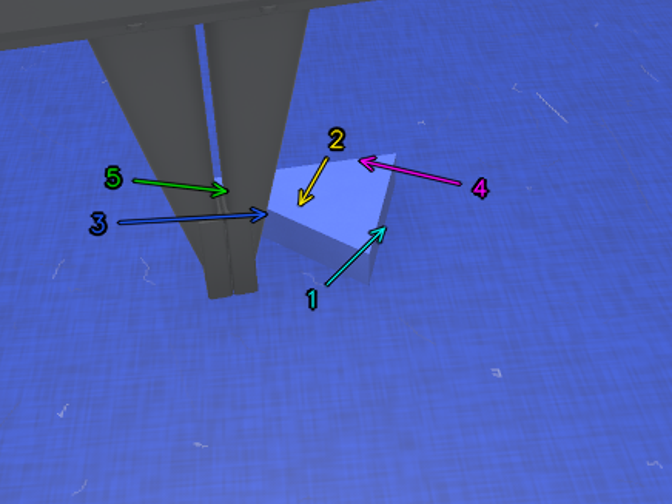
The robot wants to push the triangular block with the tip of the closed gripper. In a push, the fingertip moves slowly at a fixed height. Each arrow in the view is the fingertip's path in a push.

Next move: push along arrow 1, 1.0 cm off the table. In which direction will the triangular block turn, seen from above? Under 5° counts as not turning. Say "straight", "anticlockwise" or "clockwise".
anticlockwise
